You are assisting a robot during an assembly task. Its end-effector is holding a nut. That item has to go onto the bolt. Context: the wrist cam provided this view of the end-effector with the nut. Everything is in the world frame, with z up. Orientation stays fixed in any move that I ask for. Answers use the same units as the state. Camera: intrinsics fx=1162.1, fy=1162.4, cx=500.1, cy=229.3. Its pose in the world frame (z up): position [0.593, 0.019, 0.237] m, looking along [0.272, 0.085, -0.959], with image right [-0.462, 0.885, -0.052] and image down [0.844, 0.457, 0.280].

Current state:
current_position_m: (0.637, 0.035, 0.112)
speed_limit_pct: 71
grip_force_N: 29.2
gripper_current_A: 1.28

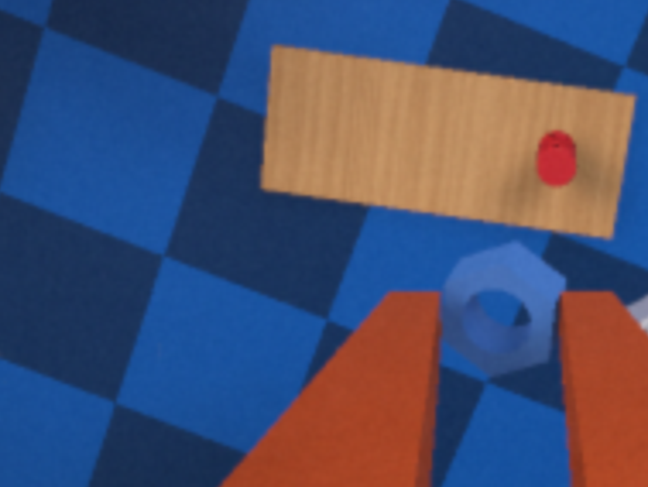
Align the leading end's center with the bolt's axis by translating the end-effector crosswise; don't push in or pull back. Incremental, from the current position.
(0.002, 0.007, 0.000)
